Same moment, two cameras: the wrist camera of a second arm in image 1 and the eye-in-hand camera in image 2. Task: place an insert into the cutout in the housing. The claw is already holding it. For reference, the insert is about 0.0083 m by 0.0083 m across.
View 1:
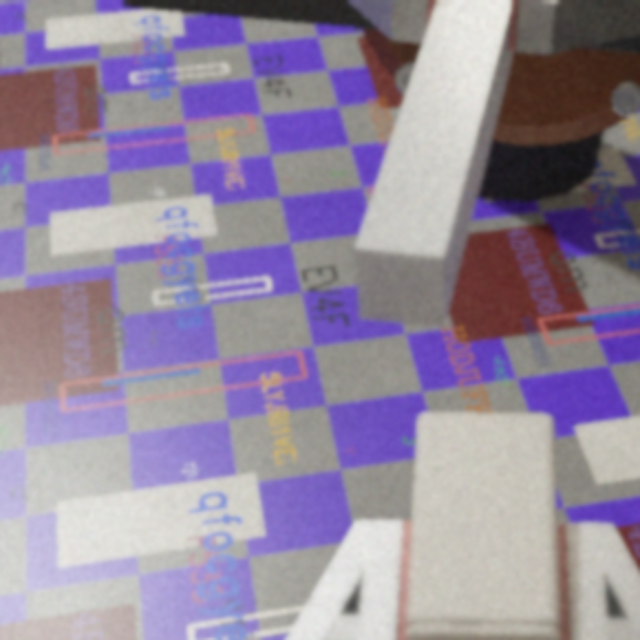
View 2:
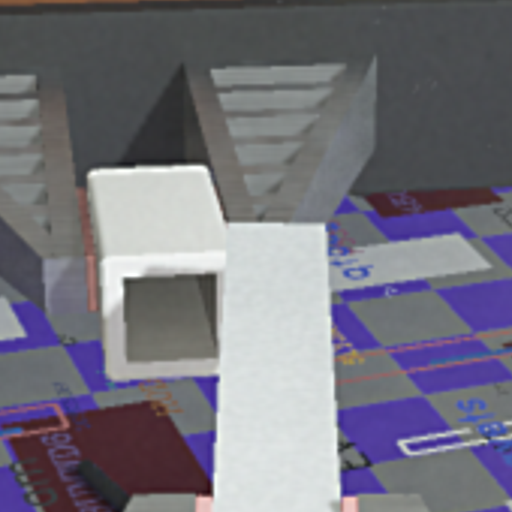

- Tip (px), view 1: (400, 288)
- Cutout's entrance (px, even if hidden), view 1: (485, 457)
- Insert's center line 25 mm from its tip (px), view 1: (442, 143)
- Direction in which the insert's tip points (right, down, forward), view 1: [-0.13, 0.73, -0.67]
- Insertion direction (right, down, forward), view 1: [0.00, 0.77, -0.64]
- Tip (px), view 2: (276, 268)
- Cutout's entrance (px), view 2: (170, 318)
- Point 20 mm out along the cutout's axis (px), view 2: (191, 410)
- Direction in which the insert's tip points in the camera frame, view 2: [-0.03, -0.51, 0.86]
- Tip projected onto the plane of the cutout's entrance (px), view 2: (258, 217)
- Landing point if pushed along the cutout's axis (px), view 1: (393, 383)

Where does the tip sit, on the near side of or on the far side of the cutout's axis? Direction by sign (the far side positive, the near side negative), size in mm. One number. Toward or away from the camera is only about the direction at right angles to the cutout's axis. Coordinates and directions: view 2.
-7

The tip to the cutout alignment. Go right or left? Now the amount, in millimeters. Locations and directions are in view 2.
10 mm left

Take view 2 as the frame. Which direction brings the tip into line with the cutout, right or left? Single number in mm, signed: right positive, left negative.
-10

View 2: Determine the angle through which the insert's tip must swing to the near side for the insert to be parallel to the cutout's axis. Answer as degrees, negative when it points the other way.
-1

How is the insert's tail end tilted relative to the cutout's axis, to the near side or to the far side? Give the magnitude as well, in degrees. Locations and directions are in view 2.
1° to the far side

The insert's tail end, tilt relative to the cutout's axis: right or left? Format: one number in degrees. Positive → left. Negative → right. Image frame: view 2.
8

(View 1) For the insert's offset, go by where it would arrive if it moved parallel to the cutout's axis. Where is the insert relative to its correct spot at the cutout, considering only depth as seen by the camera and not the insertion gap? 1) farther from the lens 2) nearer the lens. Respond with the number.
2

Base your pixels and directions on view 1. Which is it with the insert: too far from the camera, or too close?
Too close to the camera, 9 mm.
